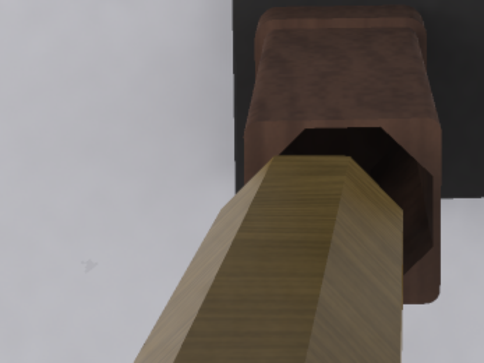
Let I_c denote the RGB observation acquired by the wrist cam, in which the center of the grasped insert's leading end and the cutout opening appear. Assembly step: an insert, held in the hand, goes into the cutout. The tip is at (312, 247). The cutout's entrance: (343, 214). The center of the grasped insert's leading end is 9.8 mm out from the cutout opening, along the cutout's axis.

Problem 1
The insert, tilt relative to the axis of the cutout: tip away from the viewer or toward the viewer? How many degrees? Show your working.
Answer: If it were straight, the insert would be seen about 29° from end-on
It's seen about 20° from end-on
Its rear end leans 29 - 20 = 9° toward the viewer, so its tip points away from the viewer
So: away, 9 degrees

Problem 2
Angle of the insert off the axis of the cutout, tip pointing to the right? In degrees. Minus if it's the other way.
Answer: +4
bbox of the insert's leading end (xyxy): [225, 159, 398, 335]
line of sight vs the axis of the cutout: 27 degrees
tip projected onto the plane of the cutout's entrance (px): (313, 214)
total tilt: 10 degrees
